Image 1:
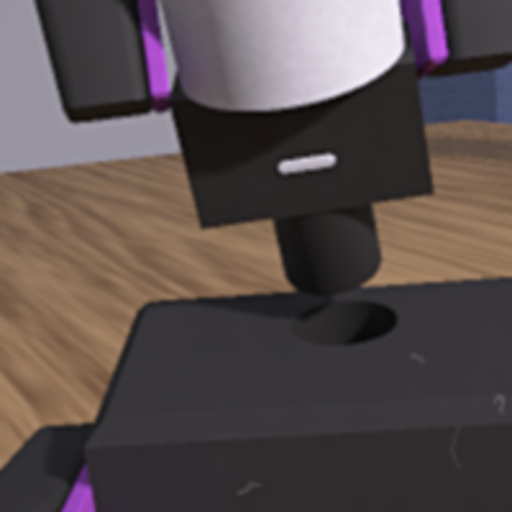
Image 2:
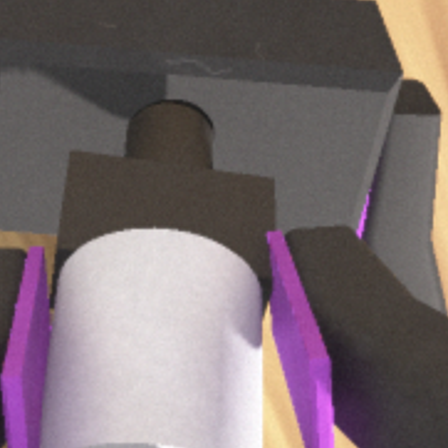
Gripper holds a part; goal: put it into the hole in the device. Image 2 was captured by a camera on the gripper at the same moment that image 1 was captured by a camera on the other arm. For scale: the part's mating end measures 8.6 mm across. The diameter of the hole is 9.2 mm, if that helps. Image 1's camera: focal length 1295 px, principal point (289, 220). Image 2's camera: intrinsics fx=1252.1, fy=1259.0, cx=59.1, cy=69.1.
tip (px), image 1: (333, 268)
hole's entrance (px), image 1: (344, 322)
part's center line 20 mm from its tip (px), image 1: (290, 57)
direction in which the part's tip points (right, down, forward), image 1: [0.19, 0.85, 0.49]
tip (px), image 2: (169, 133)
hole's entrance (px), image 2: (170, 135)
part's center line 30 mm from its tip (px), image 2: (152, 394)
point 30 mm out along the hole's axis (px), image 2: (191, 350)
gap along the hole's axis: 3.7 mm
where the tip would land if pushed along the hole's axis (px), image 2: (167, 111)
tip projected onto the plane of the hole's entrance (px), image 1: (337, 308)
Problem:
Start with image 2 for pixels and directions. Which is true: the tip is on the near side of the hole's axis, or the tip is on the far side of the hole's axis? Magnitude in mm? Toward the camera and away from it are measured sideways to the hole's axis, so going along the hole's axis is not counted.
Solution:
near side, 3.1 mm
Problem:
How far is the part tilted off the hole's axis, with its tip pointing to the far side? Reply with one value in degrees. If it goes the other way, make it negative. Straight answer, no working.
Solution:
-9
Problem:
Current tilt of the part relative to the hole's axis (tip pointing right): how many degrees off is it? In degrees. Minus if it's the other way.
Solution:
7
